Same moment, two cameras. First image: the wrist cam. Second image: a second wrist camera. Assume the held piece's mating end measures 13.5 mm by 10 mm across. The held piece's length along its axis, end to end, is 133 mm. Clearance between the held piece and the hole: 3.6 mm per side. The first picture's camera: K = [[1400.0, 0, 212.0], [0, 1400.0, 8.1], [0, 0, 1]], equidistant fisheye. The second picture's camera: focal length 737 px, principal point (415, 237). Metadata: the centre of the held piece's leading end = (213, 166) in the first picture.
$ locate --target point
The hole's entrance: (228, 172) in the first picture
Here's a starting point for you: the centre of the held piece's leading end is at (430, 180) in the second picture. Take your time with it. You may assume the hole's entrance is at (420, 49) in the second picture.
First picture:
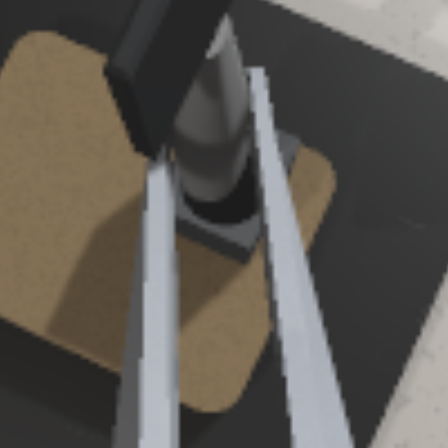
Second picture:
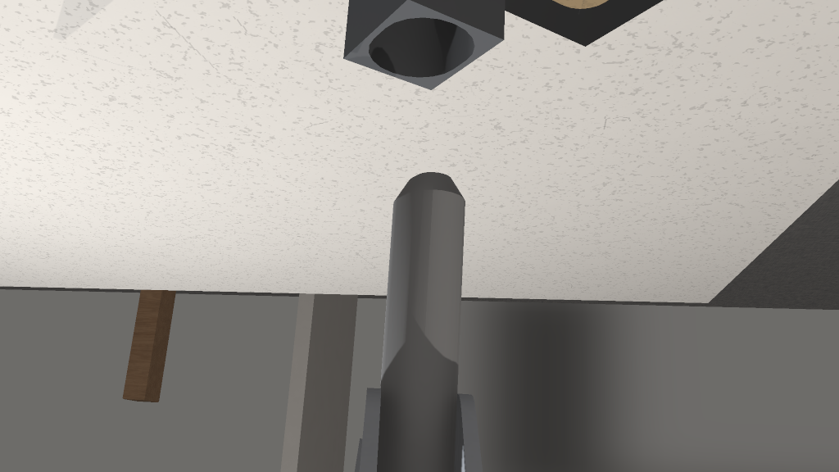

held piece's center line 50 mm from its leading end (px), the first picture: (210, 109)
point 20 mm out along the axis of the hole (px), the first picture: (228, 156)
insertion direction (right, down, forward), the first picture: [0.01, 0.26, 0.96]
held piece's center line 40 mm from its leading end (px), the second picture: (416, 426)
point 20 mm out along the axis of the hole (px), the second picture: (414, 151)
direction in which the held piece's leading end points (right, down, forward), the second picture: [0.06, -0.96, 0.29]
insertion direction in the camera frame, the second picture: [0.06, -0.96, 0.29]
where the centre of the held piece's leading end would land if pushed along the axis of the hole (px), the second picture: (437, 43)
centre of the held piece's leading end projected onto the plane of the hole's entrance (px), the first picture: (214, 187)
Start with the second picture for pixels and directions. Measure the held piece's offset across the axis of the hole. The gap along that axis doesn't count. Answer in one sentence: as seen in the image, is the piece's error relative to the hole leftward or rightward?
Its error is rightward.
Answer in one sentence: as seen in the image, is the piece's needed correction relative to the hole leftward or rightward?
Its needed correction is leftward.
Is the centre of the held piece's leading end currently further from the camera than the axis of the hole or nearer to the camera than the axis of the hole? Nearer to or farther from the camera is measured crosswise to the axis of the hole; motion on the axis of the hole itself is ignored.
nearer
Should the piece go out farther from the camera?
Yes
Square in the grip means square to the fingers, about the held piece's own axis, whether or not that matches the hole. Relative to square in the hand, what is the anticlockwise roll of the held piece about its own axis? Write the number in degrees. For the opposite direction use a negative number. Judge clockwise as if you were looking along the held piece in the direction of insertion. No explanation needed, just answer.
-28.4
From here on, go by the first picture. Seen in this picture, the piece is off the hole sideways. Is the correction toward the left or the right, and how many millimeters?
Toward the right, 3 mm
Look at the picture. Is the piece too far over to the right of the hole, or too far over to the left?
left
